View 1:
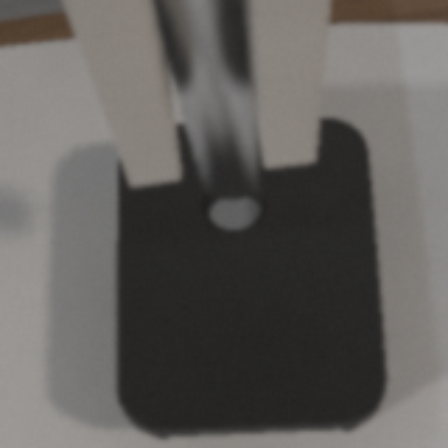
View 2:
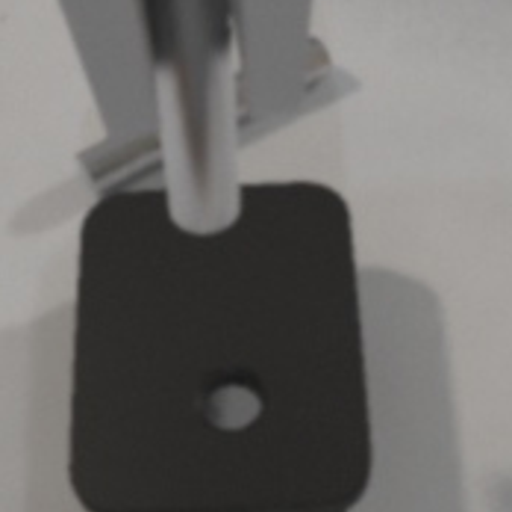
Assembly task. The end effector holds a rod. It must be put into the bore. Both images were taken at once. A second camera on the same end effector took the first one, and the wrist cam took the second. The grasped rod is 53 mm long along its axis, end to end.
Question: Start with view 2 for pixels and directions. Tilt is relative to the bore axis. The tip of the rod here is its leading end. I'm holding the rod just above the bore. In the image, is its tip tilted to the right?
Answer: No
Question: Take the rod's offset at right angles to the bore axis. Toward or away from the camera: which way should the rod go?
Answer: Toward the camera
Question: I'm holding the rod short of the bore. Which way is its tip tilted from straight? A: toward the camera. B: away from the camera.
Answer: A
